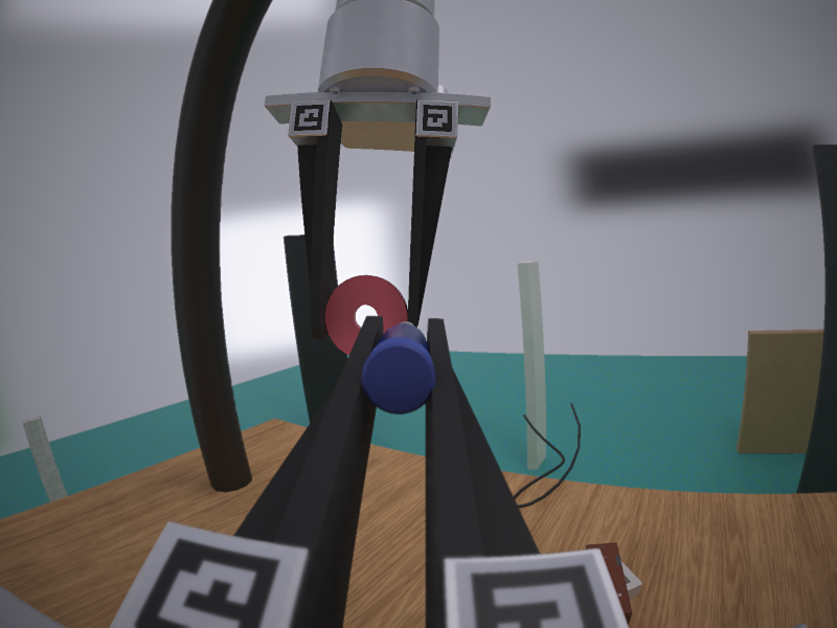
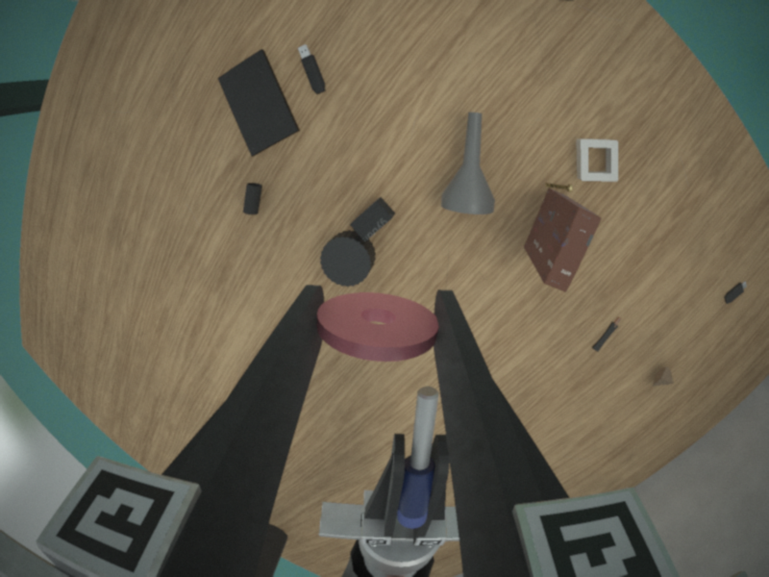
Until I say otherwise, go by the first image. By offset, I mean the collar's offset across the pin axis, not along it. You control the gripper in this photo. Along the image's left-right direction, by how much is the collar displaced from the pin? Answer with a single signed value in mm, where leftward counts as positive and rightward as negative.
+18 mm

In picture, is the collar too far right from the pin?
No

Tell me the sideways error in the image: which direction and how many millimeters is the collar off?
Left, 18 mm

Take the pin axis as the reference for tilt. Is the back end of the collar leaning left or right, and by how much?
Right, 4°

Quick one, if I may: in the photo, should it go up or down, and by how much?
Down, 3 mm
